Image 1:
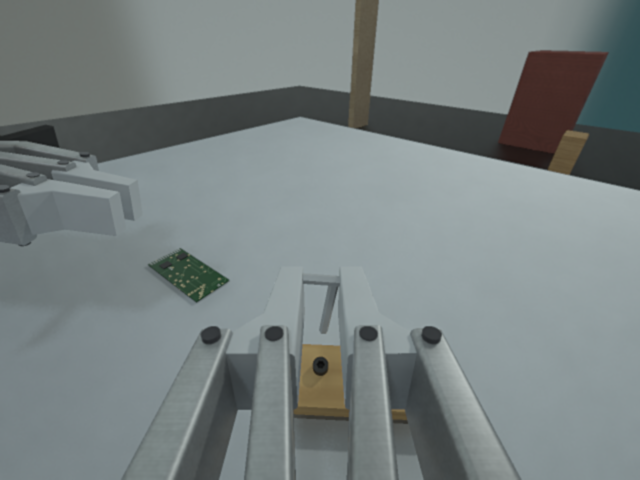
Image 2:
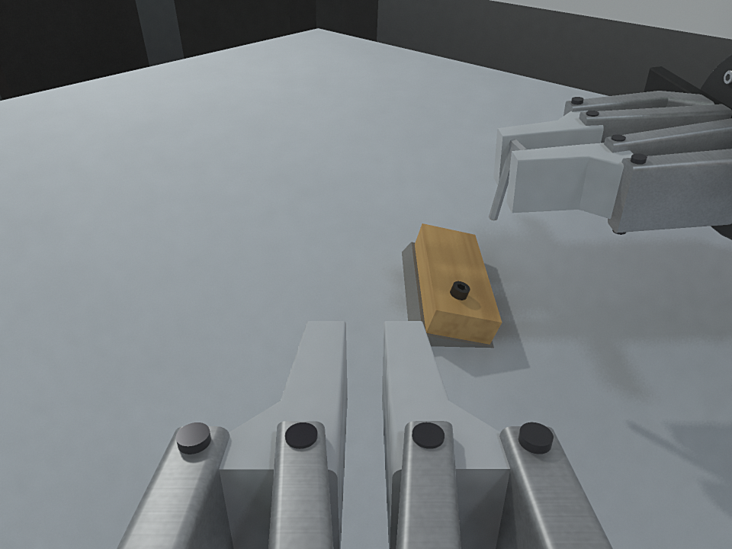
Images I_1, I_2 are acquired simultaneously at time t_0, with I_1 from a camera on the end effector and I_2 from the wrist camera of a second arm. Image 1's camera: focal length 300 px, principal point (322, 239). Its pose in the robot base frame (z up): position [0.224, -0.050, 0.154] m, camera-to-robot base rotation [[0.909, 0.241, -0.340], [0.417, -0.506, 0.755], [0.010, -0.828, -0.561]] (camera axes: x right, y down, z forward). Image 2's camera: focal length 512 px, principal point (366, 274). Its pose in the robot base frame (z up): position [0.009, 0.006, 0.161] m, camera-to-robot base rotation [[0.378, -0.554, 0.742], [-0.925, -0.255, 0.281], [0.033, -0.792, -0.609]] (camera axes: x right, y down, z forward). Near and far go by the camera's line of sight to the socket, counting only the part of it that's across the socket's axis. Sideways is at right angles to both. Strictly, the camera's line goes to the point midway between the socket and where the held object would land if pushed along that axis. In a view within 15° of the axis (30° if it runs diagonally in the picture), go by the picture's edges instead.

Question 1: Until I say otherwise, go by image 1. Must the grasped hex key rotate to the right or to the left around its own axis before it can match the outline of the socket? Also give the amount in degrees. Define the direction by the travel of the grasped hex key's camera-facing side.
Unclear from this view: probably between 28 degrees left and 4 degrees right. I'd look again from closer, or from another side.

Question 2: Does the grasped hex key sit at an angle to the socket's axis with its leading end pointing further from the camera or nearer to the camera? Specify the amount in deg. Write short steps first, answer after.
Leading end at (323, 330)
30 mm back along its center line: (334, 281)
If it were straight, that would be at (323, 287)
The difference has a component of 6.4 px further from the camera
At about 2.48 px/mm, that's 6.4 / 2.48 = 2.6 mm
Its tail end leans asin(2.6 / 30) = 5° that way, so its leading end points nearer to the camera
Final answer: 5 degrees nearer

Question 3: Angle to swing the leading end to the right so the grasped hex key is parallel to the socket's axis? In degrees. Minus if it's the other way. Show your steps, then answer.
Leading end at (323, 330)
30 mm back along its center line: (334, 281)
If it were straight, that would be at (323, 287)
The difference has a component of 10.8 px to the right
At about 3.01 px/mm, that's 10.8 / 3.01 = 3.6 mm
Its tail end leans asin(3.6 / 30) = 7° that way, so its leading end points to the left
Final answer: 7

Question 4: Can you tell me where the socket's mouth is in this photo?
(320, 364)

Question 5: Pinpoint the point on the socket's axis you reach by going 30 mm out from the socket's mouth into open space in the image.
(320, 335)

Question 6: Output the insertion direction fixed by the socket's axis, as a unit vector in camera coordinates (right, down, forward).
[0.00, 0.69, 0.72]

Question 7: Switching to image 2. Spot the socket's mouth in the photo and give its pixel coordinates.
(461, 286)

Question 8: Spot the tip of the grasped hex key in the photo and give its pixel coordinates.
(492, 218)

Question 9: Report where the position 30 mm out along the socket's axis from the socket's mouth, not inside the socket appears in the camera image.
(487, 230)

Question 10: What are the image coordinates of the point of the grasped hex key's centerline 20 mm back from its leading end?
(507, 171)

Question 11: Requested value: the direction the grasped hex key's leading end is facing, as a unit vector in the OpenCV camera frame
[-0.15, 0.85, 0.51]

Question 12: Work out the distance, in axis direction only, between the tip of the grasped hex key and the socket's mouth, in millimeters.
35.0

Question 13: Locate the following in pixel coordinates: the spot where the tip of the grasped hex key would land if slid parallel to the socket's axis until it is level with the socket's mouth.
(462, 285)

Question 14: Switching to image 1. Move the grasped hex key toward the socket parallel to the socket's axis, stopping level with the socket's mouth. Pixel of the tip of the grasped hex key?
(323, 365)
